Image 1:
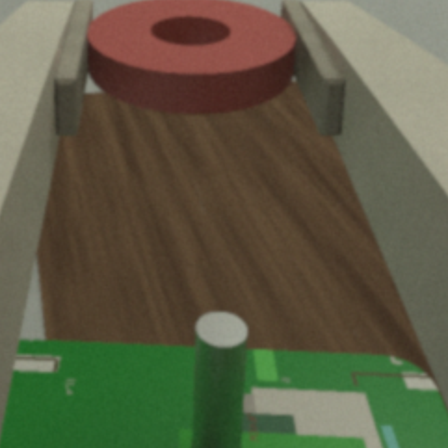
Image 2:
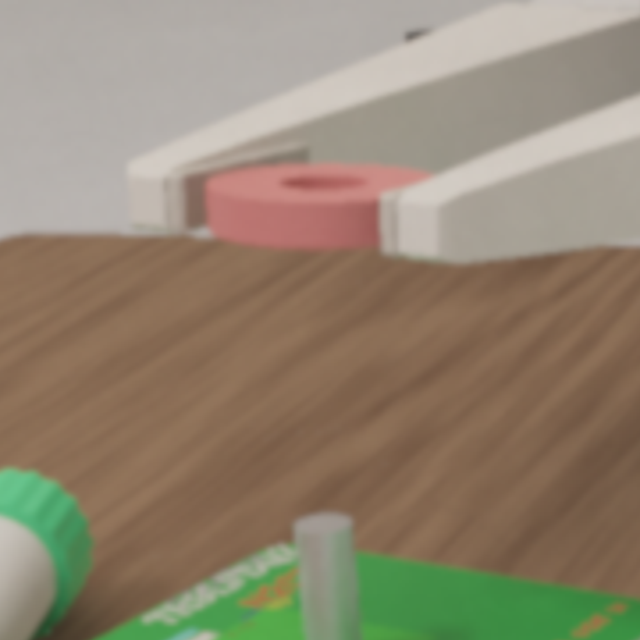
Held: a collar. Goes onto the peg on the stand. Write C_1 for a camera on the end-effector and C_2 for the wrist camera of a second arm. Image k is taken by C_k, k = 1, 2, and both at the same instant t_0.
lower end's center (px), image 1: [189, 67]
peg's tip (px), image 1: [221, 328]
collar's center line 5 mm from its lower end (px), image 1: [190, 31]
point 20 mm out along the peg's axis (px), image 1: [227, 194]
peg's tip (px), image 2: [322, 523]
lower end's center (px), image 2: [325, 228]
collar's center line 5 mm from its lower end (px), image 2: [323, 184]
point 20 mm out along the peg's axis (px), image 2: [307, 363]
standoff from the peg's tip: 37 mm
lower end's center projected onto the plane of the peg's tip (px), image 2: [352, 533]
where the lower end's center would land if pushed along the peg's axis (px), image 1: [181, 319]
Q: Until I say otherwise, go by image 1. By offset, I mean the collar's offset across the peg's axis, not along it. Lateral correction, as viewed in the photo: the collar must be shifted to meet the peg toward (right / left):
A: Right
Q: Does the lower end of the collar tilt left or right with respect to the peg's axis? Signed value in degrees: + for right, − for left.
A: +0.7
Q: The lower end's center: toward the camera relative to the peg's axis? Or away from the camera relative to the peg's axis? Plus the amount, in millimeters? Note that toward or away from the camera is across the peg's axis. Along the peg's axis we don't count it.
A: away, 1 mm
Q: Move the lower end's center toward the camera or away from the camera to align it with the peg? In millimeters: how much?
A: toward, 1 mm
